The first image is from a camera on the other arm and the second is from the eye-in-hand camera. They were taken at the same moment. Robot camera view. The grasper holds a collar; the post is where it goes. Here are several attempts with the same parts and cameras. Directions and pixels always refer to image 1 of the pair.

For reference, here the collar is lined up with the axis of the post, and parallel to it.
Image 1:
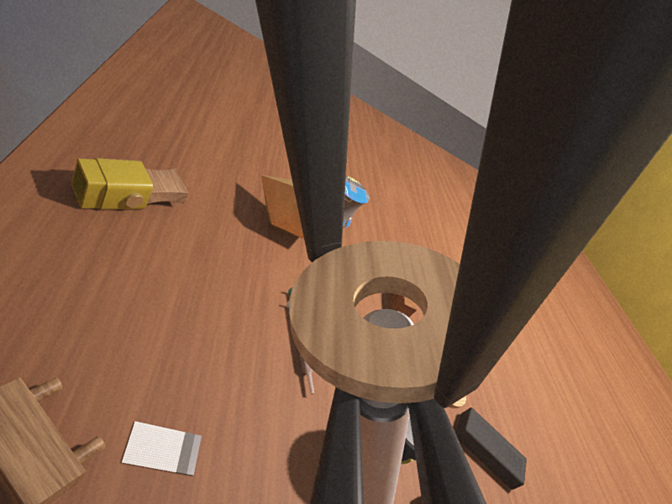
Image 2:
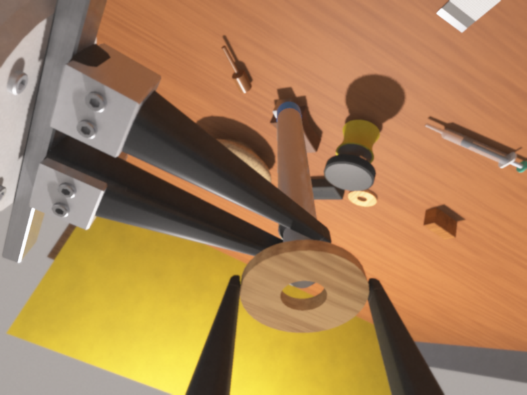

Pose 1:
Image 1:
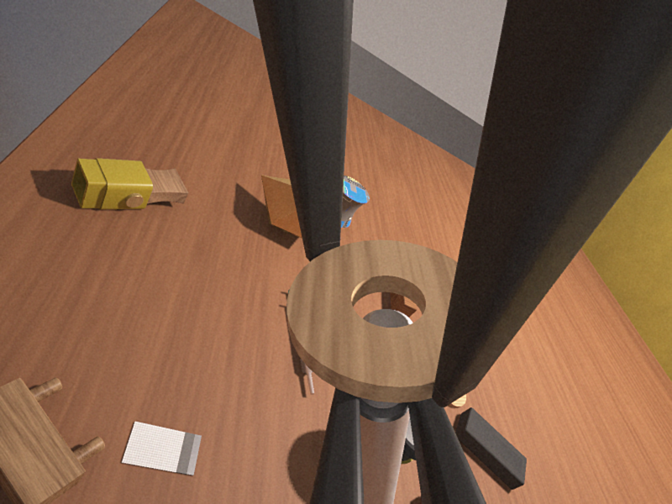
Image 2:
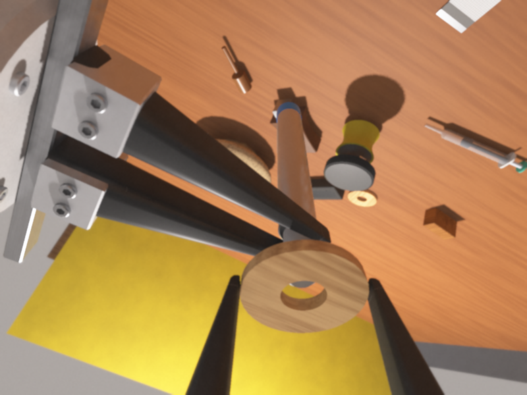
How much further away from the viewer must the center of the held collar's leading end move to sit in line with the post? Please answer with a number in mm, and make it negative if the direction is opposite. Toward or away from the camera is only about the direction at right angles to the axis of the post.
0.2
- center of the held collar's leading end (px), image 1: (386, 316)
